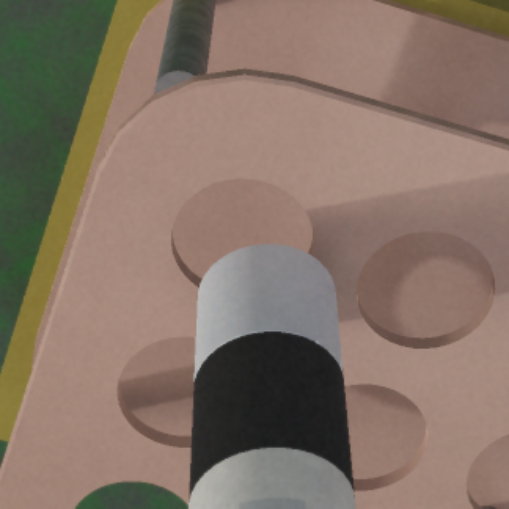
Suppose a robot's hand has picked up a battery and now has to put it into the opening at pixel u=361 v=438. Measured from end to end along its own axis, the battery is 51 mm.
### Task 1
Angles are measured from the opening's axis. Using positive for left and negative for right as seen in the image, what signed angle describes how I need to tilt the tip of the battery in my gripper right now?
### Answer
-2°
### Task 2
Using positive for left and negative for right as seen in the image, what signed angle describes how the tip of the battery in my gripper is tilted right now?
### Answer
2°
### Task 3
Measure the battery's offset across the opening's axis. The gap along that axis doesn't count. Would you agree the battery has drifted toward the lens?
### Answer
Yes
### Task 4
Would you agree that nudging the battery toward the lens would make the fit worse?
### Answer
Yes
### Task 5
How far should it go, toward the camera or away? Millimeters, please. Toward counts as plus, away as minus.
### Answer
-21.4 mm
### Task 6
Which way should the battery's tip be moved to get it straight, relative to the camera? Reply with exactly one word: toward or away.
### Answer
away
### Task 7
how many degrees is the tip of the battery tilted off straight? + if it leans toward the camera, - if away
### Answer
+6°
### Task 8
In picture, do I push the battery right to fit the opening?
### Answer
Yes
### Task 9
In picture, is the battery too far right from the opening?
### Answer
No
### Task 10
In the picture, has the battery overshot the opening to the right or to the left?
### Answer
It has overshot to the left.
